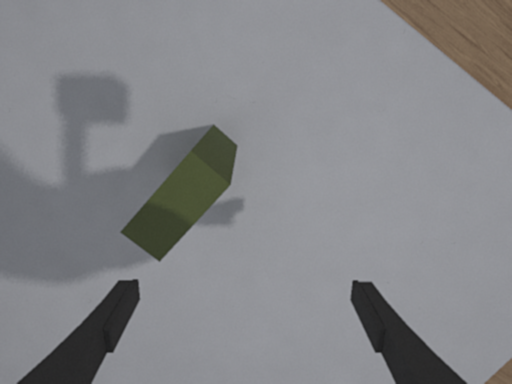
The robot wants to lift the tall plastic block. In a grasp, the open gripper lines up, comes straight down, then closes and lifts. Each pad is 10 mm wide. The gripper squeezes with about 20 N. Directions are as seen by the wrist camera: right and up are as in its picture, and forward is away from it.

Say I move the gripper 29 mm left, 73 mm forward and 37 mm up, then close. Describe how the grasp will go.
It's held firmly, and lifts cleanly.

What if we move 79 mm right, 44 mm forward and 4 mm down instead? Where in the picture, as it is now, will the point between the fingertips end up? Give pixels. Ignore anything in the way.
(396, 274)
